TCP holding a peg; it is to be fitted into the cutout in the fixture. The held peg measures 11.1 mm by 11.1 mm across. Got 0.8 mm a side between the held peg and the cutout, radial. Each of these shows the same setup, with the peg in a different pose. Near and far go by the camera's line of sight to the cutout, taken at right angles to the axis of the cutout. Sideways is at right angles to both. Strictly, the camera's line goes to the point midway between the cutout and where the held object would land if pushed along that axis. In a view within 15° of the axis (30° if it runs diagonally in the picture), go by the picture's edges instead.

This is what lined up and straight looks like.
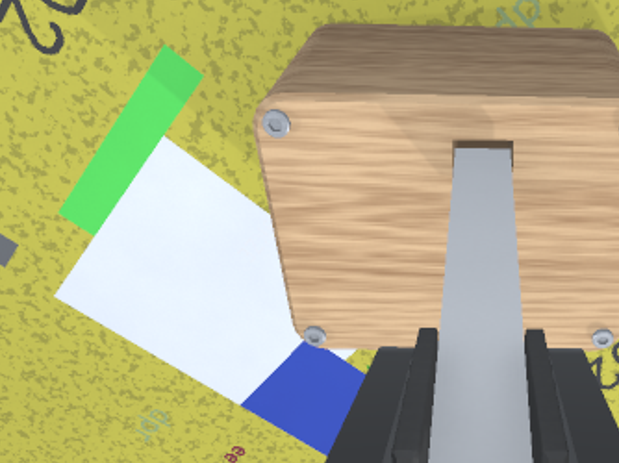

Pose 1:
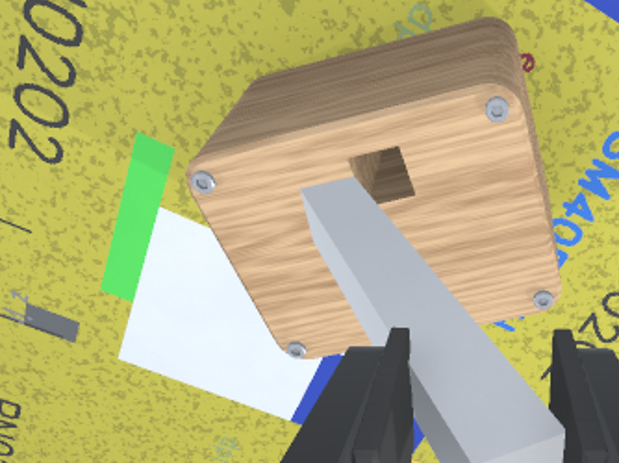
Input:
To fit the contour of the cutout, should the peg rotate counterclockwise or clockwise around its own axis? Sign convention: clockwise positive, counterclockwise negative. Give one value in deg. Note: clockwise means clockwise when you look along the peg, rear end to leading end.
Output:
-10.5
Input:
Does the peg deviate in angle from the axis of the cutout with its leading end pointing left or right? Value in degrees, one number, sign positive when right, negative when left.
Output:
-19.7
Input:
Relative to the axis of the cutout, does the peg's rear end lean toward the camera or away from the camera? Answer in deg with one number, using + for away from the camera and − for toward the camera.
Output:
-14.8
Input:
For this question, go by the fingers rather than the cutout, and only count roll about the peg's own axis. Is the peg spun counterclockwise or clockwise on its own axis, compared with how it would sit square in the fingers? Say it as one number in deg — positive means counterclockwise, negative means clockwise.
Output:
5.7
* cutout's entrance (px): (382, 177)

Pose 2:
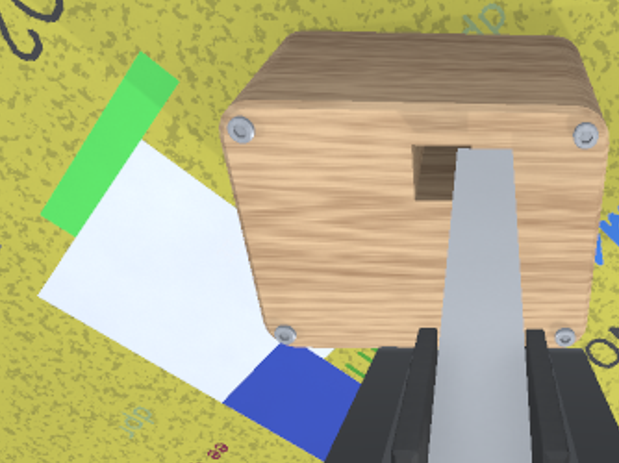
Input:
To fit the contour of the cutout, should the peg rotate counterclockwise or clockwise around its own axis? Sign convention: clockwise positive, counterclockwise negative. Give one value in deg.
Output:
0.0
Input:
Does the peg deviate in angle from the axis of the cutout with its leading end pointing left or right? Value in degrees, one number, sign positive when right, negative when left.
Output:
0.4
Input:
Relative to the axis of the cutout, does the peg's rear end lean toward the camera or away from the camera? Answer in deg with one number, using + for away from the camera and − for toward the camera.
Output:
-0.1
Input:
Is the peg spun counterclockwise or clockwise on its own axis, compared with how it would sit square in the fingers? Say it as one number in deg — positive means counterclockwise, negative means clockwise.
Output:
0.0
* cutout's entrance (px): (442, 174)

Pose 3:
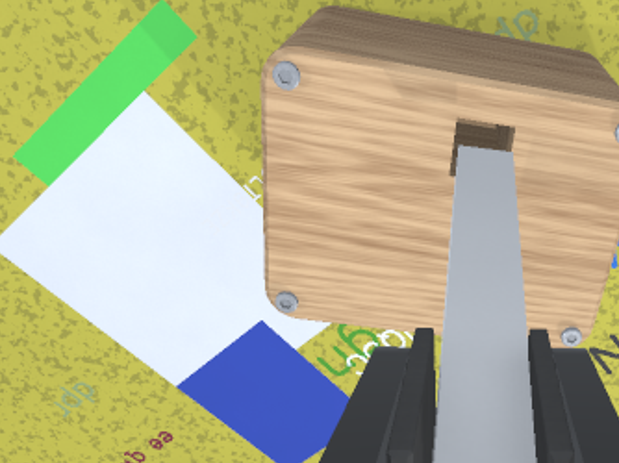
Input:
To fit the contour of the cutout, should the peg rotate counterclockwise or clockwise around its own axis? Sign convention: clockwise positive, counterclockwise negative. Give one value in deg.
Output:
2.3
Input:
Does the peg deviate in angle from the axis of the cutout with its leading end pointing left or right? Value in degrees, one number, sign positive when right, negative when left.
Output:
2.6
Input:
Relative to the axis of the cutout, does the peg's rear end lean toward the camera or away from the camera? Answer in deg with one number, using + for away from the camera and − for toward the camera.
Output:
3.9
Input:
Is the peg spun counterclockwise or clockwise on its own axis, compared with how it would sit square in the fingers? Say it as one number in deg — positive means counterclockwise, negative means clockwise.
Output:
-6.6
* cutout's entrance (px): (481, 152)

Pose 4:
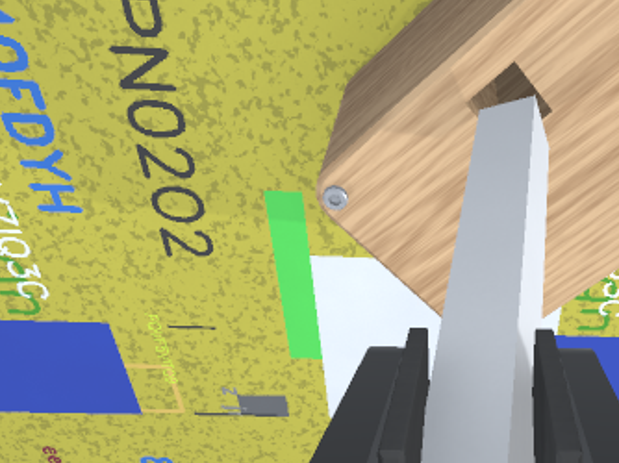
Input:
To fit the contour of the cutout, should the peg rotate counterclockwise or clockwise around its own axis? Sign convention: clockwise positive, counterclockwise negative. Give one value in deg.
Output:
-22.0
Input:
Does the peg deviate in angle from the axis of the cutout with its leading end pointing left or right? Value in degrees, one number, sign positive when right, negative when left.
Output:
7.9
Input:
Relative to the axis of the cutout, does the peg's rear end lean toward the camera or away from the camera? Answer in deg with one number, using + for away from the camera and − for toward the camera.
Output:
4.4
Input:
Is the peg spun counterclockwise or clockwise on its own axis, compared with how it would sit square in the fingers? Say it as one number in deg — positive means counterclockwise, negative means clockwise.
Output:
18.3
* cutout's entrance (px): (509, 107)

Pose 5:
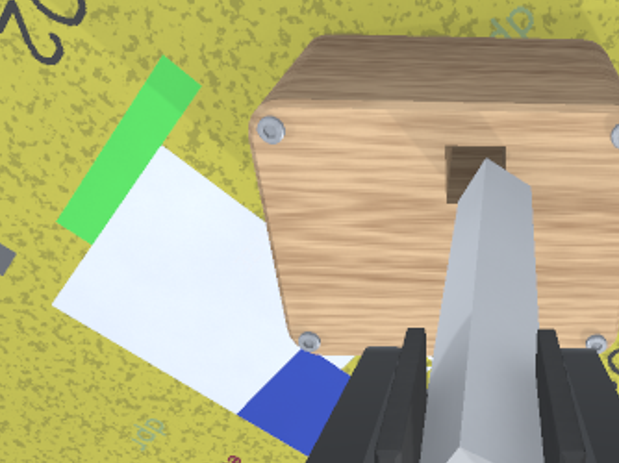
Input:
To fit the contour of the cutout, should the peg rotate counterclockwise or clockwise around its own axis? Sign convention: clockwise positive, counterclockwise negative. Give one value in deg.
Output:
-31.6
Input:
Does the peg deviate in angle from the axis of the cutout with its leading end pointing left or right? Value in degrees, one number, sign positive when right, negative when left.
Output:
1.8
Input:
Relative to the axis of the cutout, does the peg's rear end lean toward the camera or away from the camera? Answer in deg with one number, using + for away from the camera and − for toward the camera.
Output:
-2.2
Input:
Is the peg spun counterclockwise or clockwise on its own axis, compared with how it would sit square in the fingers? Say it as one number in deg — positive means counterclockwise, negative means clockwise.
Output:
-31.6
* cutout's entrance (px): (475, 175)

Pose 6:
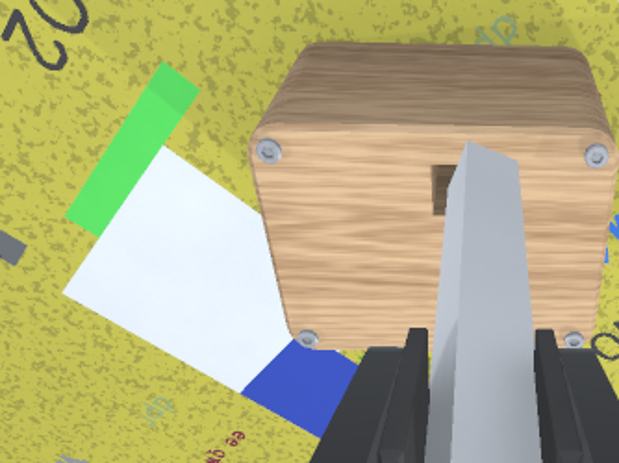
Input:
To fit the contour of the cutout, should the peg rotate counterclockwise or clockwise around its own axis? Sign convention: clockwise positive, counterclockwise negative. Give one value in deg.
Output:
-21.9
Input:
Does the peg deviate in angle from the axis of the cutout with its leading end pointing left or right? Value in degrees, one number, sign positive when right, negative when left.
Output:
0.2
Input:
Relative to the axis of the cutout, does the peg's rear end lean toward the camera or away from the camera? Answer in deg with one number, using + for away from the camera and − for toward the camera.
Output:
-2.6
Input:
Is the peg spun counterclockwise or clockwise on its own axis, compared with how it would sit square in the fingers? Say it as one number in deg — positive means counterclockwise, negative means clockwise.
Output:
-21.9
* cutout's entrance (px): (459, 191)

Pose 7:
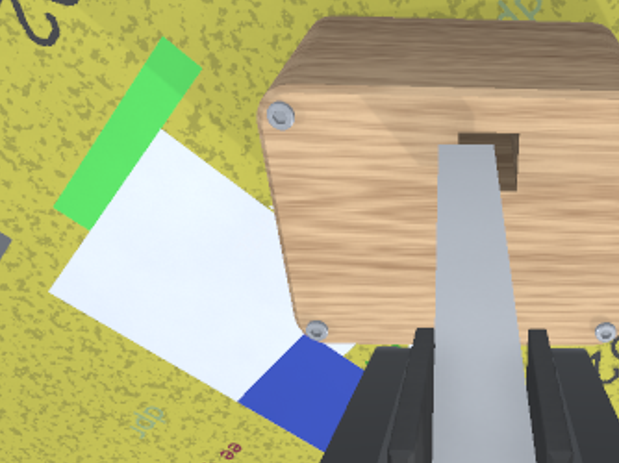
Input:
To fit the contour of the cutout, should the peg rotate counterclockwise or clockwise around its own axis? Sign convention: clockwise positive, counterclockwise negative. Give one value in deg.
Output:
0.4
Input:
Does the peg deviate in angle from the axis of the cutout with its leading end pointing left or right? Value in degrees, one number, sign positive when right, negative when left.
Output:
-1.6
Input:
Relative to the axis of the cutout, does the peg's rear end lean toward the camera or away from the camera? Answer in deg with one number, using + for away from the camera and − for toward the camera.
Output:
0.4
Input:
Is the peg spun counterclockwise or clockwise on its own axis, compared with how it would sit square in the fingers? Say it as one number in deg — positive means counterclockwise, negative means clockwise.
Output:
0.0
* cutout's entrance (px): (487, 162)
